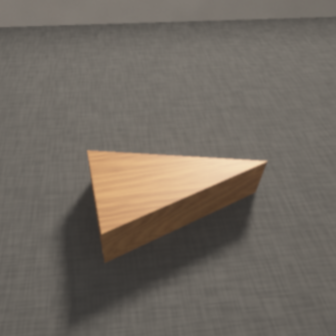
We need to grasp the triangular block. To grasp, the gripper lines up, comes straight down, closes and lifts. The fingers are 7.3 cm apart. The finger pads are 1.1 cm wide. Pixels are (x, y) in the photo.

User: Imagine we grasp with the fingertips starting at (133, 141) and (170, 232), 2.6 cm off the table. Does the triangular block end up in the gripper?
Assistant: Yes.
